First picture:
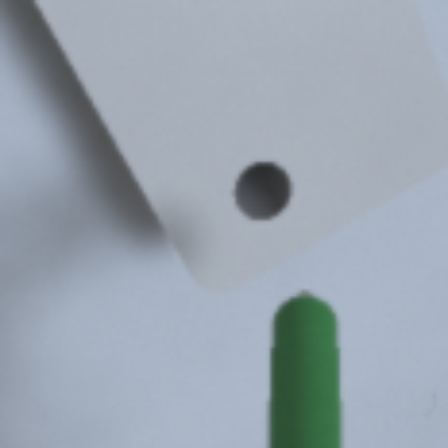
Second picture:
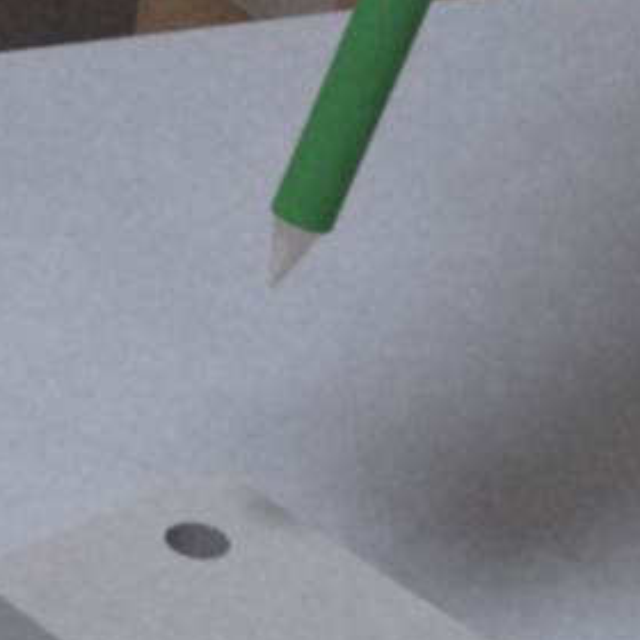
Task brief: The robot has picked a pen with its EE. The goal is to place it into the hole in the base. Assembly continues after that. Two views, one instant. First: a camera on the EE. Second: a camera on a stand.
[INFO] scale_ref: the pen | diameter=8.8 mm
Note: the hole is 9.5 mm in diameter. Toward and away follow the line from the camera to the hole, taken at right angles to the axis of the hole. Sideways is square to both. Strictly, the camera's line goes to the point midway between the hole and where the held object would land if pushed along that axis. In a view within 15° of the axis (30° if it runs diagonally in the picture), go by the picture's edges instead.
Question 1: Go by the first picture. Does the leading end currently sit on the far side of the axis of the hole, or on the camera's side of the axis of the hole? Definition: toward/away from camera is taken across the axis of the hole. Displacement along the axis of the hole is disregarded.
camera's side
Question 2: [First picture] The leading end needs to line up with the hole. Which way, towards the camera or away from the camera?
away
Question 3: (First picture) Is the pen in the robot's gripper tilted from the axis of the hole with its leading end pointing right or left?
right
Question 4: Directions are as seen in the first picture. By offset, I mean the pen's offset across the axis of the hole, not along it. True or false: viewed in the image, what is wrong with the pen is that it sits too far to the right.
False
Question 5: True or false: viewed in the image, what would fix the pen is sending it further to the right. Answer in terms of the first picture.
True
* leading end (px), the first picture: (305, 290)
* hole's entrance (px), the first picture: (263, 191)
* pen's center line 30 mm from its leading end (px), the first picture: (305, 400)
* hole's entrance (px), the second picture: (197, 540)
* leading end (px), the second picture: (271, 287)
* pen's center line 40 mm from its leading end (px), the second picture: (387, 16)
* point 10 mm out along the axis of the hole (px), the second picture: (207, 482)
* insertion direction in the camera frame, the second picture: [-0.06, 0.84, 0.54]
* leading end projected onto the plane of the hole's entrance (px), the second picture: (224, 549)
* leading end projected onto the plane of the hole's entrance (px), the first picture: (242, 177)
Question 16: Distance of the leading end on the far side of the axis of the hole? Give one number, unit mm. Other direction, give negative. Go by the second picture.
-1
